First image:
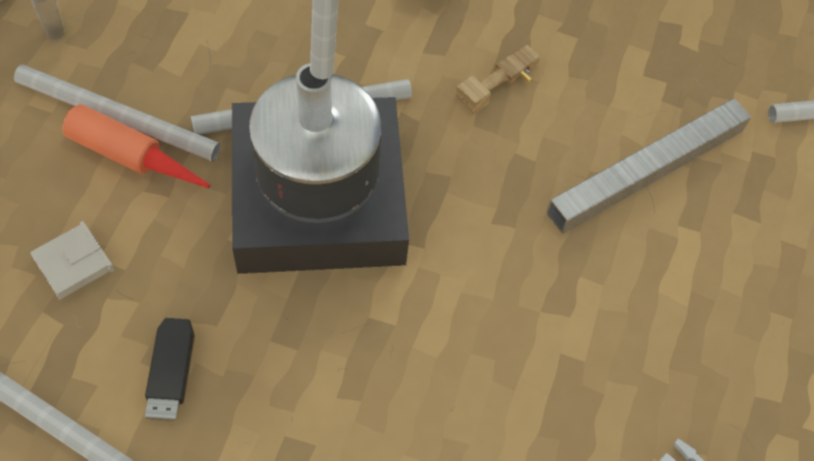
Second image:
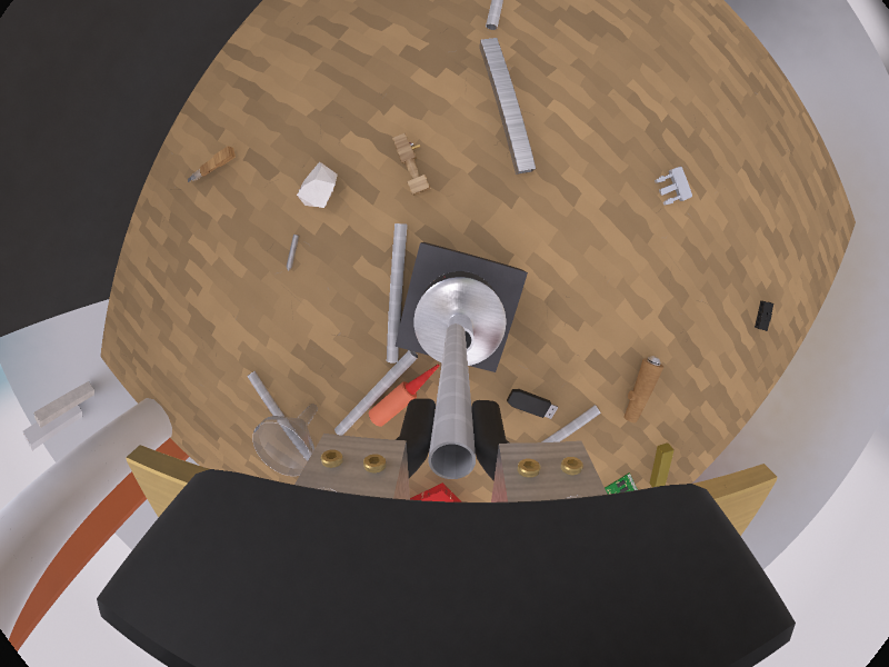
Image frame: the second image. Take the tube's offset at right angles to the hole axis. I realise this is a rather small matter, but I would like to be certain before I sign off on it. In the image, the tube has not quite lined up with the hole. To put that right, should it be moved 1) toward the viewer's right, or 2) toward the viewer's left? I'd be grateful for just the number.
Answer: 1

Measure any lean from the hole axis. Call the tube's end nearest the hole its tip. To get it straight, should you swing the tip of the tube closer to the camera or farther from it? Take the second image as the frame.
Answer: closer

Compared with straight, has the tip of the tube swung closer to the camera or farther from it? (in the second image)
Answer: farther

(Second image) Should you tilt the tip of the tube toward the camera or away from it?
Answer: toward

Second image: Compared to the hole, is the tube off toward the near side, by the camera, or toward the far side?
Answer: Toward the near side, 5 mm.

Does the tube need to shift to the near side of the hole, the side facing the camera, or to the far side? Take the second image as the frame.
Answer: far
